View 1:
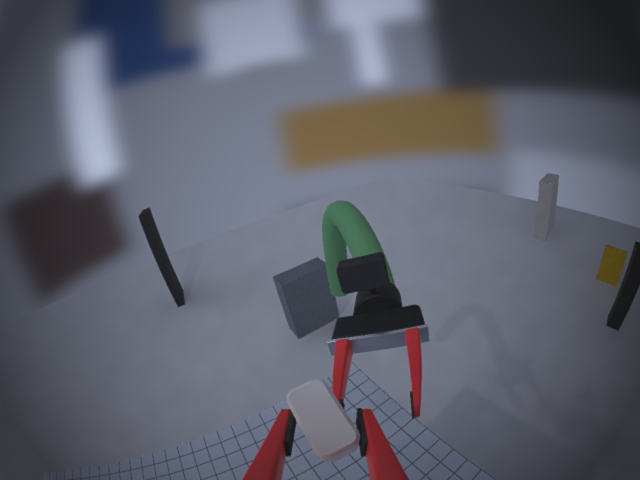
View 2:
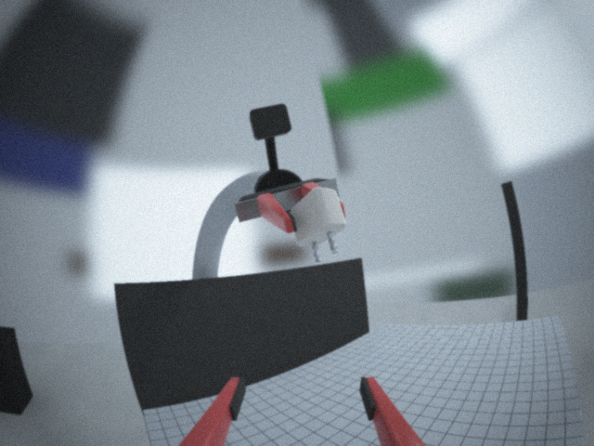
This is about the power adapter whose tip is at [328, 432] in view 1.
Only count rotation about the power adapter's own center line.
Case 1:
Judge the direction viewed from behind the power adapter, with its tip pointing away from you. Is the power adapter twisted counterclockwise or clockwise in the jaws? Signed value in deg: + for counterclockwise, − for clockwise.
29
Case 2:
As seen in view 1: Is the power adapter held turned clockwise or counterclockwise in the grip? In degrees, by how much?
29 degrees counterclockwise
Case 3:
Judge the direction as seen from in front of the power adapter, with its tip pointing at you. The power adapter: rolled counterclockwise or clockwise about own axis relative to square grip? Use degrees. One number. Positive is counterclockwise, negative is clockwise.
-29
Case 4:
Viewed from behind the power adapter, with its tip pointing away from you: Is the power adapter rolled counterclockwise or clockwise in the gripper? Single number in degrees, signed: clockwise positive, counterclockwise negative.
-29
